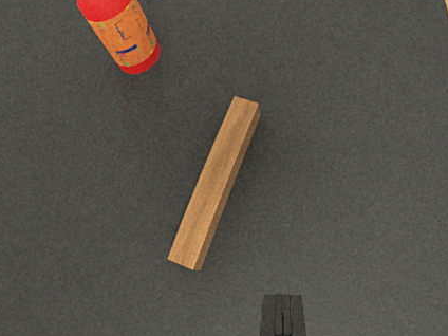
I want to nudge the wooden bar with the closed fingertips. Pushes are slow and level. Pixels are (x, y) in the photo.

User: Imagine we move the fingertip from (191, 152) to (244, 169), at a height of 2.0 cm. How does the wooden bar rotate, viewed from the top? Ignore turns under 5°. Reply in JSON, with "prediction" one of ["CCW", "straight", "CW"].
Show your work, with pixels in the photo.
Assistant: In the photo, it goes mostly right.
The center of mass is at (216, 182).
The push's line passes above the center of mass.
Pushing right, above the center of mass, turns it clockwise.
Answer: {"prediction": "CW"}
